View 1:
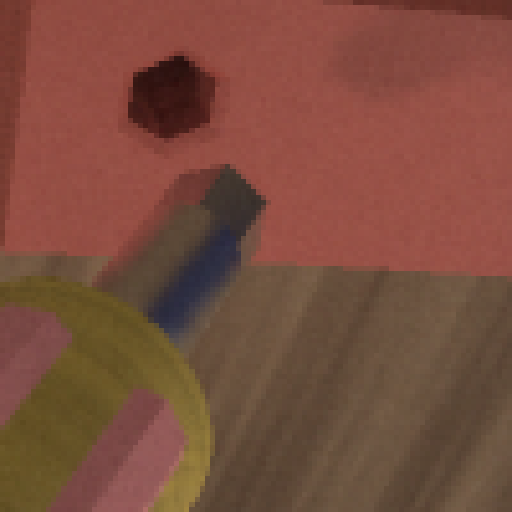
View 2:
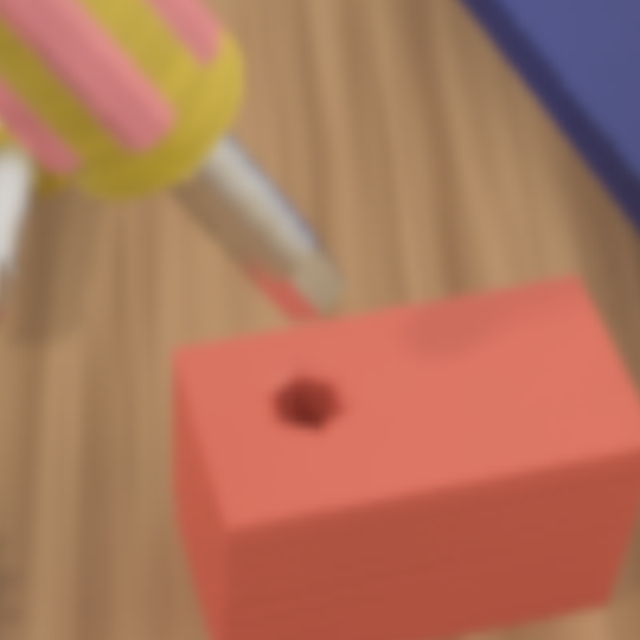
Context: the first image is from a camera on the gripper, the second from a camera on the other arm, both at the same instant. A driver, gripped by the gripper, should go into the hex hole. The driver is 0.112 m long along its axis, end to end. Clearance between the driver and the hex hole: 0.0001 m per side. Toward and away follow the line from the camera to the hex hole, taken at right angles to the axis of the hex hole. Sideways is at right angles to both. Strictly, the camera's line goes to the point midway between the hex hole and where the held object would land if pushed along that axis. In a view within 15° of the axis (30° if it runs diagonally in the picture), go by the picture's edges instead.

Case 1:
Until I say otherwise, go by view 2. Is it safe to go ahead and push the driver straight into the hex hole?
Not yet. Swing the driver's back end 30° right and 10° to the far side, pivoting on its tip. Then push it straight in.
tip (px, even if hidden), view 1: (221, 208)
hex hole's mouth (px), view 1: (174, 104)
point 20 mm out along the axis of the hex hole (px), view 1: (220, 206)
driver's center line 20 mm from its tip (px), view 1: (149, 305)
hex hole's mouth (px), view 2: (307, 397)
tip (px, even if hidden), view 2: (315, 292)
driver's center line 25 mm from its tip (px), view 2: (215, 181)
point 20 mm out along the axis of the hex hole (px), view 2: (315, 295)
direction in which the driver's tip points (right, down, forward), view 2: [0.53, 0.45, 0.72]
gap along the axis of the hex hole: 20.5 mm
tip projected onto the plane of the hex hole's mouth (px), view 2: (307, 397)
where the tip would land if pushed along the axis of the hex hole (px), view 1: (174, 103)
